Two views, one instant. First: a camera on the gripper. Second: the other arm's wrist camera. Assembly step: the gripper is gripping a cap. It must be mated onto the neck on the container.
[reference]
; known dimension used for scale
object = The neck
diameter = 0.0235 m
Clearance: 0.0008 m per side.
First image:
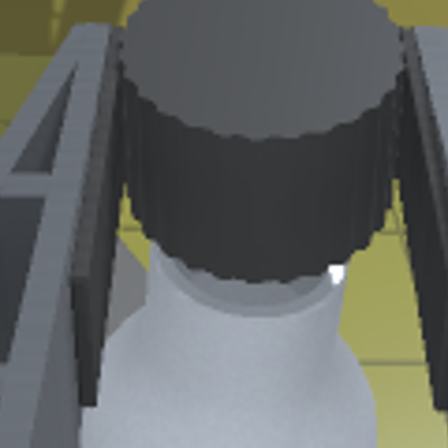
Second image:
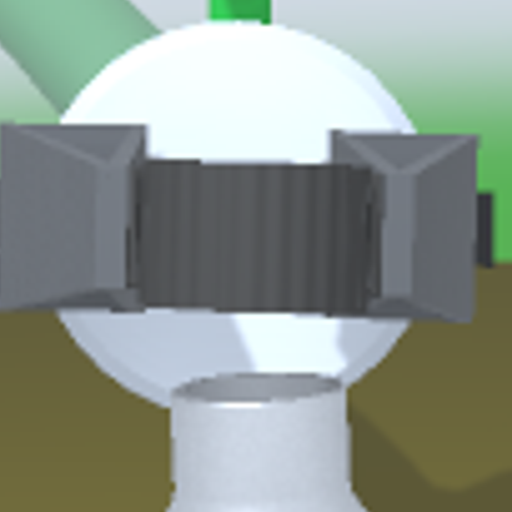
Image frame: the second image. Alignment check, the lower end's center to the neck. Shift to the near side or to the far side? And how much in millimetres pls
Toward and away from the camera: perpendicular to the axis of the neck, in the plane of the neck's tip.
near side, 1.0 mm

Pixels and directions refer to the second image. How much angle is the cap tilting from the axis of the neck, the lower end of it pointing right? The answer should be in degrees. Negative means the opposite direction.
-5

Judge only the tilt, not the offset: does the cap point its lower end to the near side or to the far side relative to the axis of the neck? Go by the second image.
near side

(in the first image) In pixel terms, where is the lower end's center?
[258, 177]

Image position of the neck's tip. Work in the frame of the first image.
[250, 245]

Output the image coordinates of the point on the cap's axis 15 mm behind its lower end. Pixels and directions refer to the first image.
[260, 72]

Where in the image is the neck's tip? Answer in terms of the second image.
[257, 386]

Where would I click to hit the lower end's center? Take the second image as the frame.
[252, 307]

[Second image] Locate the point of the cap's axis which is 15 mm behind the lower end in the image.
[255, 195]

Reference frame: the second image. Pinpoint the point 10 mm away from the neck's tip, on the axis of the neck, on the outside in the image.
[253, 312]

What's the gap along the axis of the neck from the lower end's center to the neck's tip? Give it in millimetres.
10.6 mm

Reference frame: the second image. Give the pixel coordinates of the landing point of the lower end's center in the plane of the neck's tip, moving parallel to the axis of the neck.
[257, 385]

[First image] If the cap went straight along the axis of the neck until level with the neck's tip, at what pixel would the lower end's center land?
[250, 251]
